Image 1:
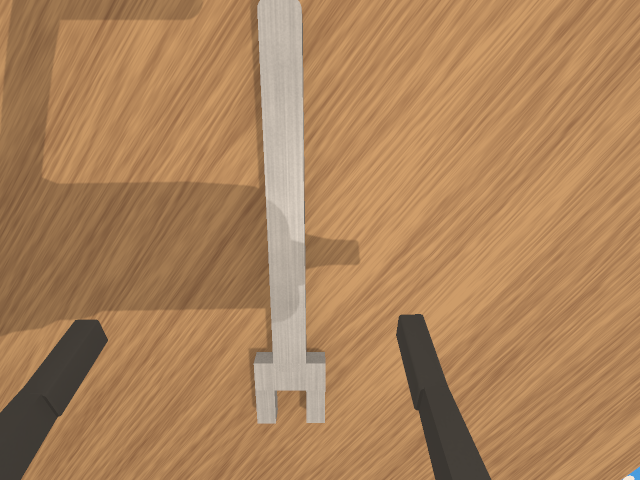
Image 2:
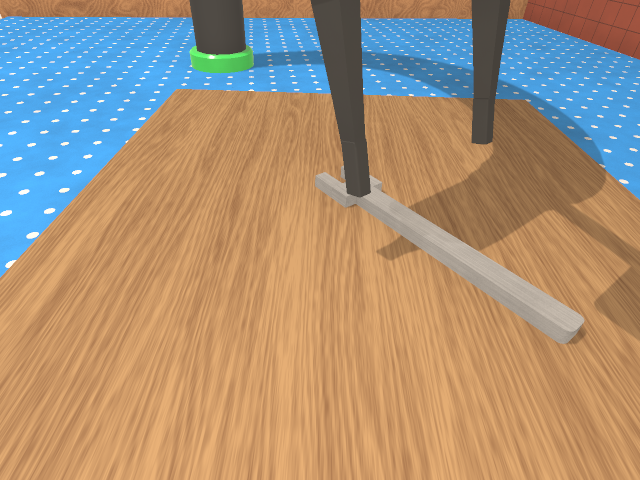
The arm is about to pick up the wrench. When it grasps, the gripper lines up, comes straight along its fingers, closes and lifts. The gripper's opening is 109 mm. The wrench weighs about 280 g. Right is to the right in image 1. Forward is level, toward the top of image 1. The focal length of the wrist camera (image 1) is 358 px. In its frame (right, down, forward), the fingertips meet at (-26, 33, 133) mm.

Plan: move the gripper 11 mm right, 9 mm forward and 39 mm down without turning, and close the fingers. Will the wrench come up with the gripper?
Yes.

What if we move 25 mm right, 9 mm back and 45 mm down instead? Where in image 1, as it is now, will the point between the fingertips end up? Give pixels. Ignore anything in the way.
(318, 295)

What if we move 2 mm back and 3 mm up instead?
(249, 336)

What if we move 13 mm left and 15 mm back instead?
(219, 362)

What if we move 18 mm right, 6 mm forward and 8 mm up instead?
(299, 325)

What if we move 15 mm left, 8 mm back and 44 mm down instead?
(237, 293)

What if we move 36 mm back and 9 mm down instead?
(259, 389)

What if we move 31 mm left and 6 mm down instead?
(172, 319)
